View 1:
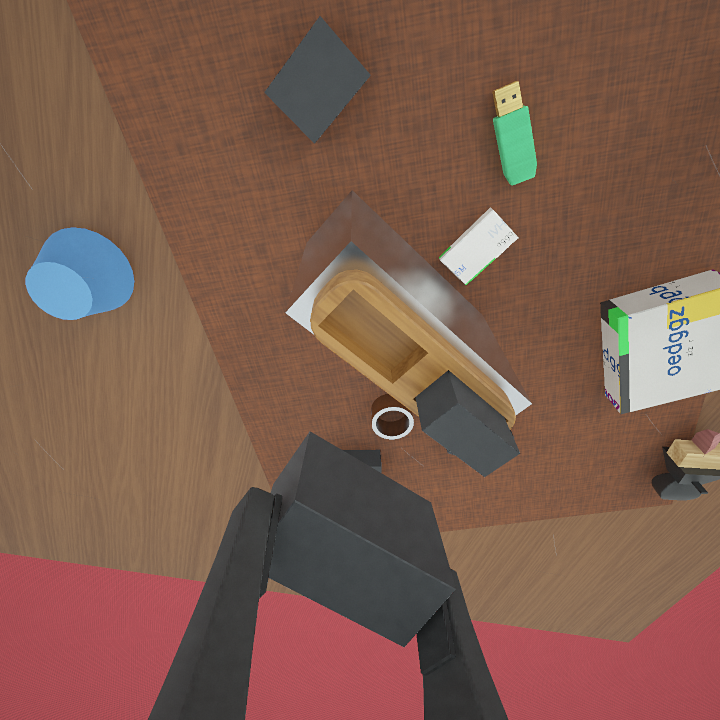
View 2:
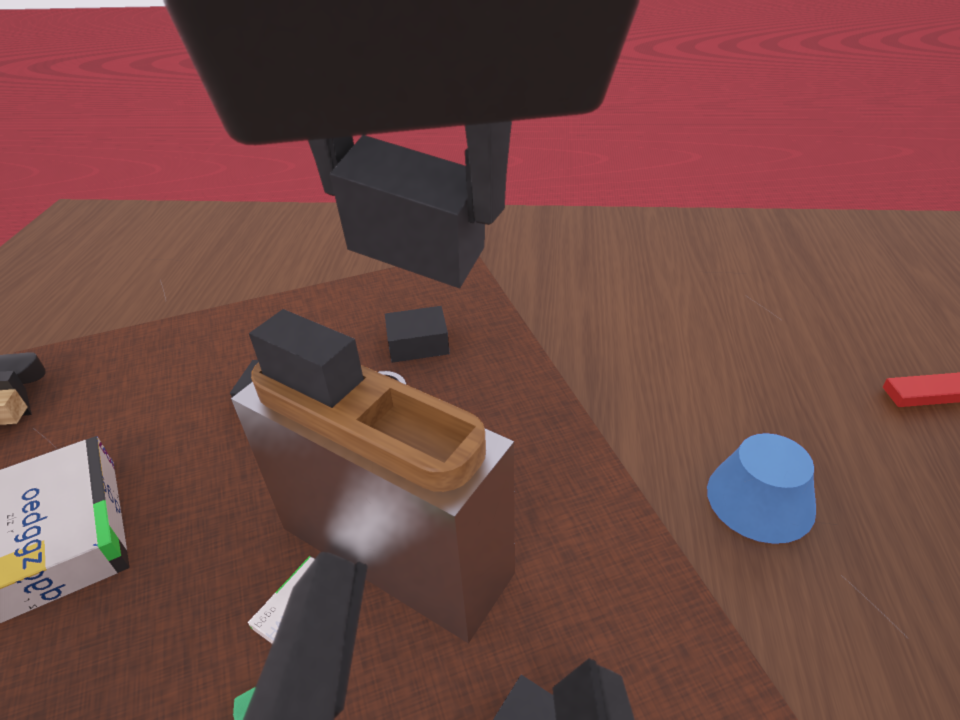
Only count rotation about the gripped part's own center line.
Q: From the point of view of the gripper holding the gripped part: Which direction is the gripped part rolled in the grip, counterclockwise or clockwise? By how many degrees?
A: Clockwise, 1°
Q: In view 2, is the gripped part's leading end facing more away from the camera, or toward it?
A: Away
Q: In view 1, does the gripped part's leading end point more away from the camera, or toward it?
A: Away
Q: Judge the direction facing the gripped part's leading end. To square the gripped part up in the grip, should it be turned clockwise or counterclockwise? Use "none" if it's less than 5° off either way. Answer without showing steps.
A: none
